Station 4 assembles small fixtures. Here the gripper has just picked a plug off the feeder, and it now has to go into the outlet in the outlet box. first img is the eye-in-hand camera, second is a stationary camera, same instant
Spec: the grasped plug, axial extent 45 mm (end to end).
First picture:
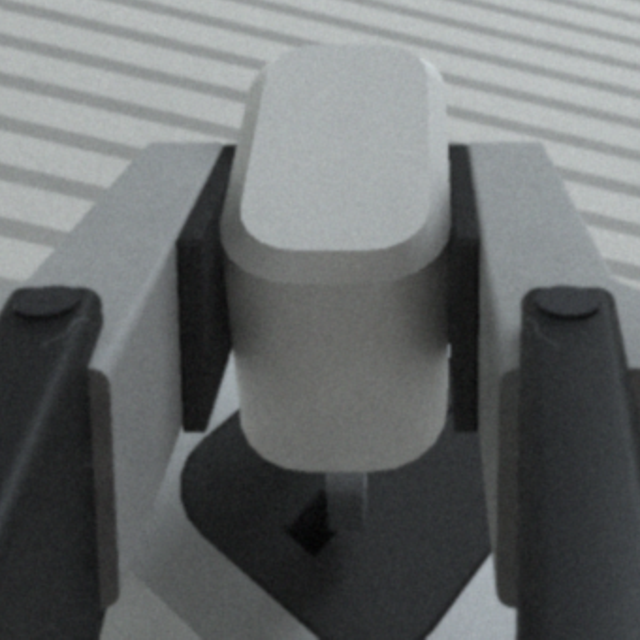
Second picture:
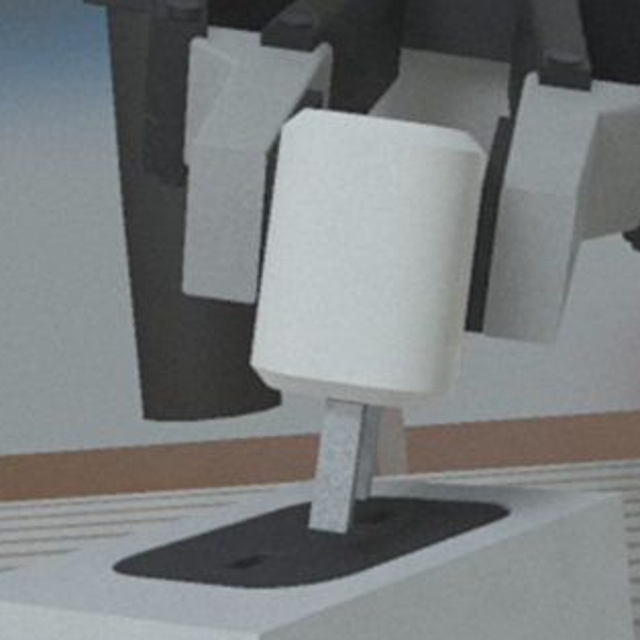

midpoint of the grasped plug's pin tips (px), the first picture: [352, 426]
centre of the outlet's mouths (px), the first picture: [374, 464]
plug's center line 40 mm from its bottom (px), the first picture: [342, 173]
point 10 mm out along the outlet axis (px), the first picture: [391, 407]
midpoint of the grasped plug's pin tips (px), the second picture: [341, 512]
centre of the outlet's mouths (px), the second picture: [317, 536]
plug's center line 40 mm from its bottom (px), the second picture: [388, 170]
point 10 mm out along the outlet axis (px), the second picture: [309, 453]
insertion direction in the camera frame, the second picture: [0.09, 0.99, 0.09]
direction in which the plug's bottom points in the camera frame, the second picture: [-0.14, 0.99, 0.06]
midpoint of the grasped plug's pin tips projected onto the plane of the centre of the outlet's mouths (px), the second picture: [344, 539]
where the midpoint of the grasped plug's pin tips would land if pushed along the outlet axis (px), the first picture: [347, 443]

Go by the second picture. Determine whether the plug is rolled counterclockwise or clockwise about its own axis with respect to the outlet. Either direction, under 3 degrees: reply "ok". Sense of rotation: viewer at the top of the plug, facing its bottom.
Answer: counterclockwise

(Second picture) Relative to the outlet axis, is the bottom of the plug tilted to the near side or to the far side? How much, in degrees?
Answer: 0 degrees

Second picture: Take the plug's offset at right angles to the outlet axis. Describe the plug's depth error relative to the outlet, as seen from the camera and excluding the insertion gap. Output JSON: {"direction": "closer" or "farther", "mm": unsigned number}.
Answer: {"direction": "closer", "mm": 2.9}

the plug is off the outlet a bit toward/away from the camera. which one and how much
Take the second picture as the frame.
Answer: toward, 2.9 mm
